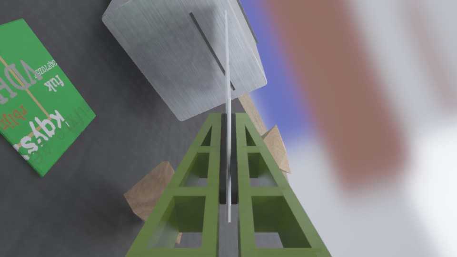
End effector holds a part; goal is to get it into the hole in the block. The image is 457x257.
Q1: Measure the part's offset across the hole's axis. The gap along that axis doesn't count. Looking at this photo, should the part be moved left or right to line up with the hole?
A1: It should be moved left.
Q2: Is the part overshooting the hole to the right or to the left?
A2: right
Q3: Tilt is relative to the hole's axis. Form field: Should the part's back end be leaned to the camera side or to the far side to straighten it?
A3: The back end should be leaned 4.9° to the far side.
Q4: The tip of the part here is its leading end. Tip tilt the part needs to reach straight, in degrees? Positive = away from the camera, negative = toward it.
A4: -4.9°
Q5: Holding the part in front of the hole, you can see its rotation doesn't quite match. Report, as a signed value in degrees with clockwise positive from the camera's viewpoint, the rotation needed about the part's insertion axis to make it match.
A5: -25.8 degrees
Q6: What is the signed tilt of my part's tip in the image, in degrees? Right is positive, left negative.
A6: 2.7°
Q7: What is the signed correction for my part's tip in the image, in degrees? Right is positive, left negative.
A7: -2.7°
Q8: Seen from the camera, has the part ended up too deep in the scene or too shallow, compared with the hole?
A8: Too shallow
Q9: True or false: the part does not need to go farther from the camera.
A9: False
